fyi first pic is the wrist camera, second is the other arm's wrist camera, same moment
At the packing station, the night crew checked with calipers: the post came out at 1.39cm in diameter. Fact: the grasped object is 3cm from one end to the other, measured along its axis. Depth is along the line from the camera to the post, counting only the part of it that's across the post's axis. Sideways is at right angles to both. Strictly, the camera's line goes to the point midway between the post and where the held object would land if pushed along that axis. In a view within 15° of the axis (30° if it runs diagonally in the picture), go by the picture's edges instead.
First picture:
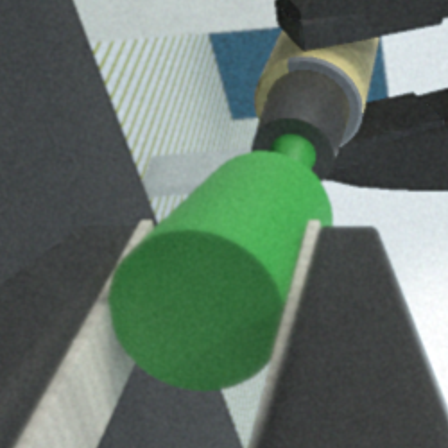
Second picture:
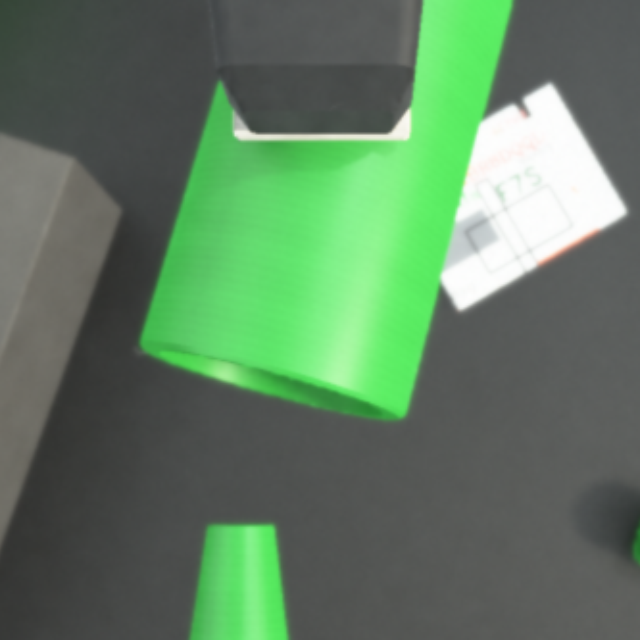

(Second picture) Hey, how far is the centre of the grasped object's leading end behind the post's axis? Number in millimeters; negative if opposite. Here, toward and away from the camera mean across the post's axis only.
0

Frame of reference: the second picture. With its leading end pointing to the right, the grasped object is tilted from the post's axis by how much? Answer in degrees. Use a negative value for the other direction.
-15

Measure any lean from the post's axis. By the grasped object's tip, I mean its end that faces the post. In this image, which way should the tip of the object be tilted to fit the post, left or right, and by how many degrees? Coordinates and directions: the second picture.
Right, 15 degrees

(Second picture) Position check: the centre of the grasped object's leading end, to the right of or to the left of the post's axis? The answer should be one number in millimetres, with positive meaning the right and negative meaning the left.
2
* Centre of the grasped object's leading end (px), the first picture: [267, 215]
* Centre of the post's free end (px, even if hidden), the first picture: [280, 191]
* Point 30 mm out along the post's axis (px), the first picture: [233, 333]
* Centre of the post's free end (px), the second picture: [241, 525]
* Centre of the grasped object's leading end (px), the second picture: [272, 384]
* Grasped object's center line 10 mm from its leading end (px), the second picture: [312, 240]
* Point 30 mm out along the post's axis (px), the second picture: [249, 76]
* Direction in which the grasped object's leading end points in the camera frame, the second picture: [-0.25, 0.95, -0.16]
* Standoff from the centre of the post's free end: 9 mm
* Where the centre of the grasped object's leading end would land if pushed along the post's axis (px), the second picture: [270, 525]
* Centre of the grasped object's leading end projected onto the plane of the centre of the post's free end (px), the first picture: [279, 179]

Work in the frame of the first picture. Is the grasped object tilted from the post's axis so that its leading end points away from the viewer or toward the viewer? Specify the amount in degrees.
Away, 13°

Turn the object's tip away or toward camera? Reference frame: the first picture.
toward
